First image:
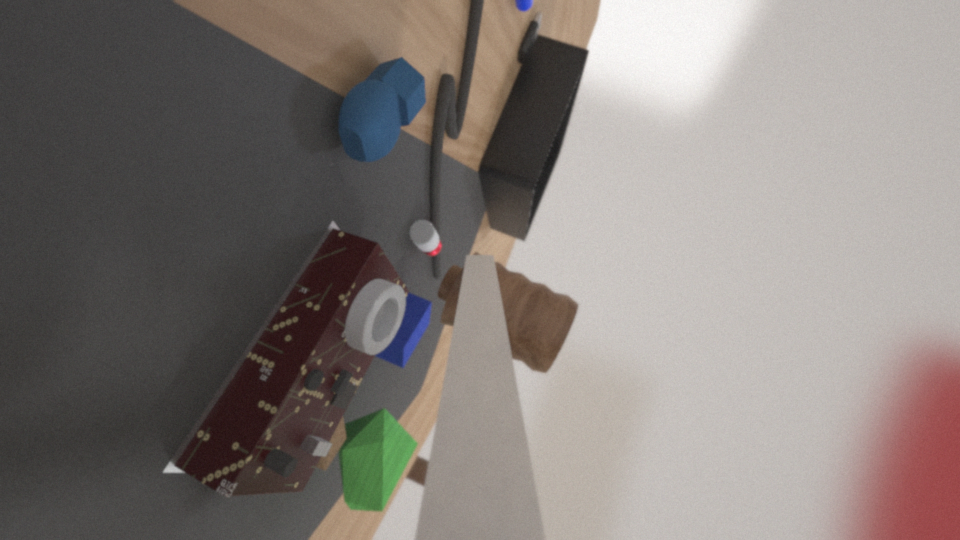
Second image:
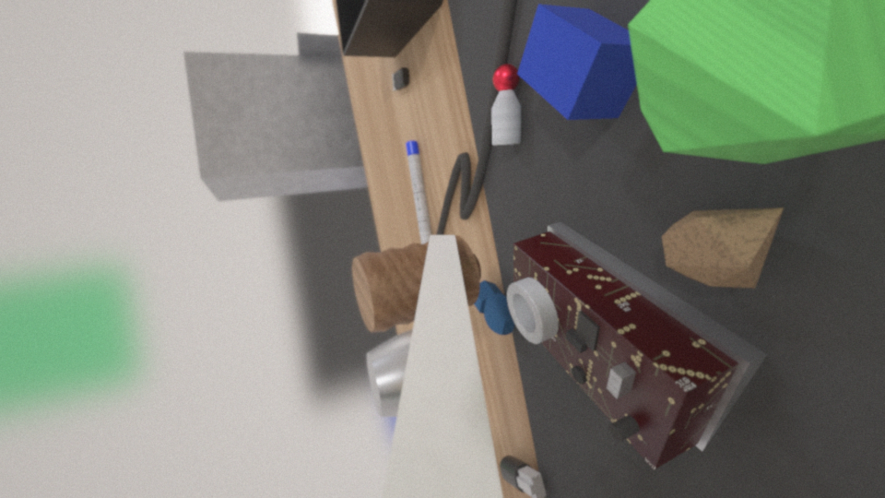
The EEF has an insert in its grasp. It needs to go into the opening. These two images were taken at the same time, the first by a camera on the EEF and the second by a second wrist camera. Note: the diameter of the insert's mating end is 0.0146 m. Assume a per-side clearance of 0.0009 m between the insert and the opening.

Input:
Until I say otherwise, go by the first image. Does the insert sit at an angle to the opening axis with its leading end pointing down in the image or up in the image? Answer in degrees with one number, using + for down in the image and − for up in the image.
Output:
-7

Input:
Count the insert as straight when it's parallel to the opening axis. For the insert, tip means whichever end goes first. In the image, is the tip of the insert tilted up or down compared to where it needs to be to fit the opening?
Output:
up

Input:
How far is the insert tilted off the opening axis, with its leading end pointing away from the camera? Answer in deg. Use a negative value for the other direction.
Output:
-8

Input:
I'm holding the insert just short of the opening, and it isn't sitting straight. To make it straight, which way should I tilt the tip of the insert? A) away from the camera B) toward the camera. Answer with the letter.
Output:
A

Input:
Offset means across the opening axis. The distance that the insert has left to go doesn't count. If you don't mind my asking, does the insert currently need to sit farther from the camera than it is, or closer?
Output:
closer
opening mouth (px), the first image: x=386, y=320
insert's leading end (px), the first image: x=446, y=281
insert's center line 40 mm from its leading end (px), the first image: x=539, y=327
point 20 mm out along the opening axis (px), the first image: x=437, y=339
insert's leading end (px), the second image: x=472, y=267
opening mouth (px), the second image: x=523, y=313
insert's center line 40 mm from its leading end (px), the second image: x=384, y=289
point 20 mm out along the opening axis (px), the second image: x=478, y=331
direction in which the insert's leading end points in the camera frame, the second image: [0.89, -0.19, 0.41]
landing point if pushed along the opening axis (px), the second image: x=491, y=261
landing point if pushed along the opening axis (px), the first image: x=425, y=273
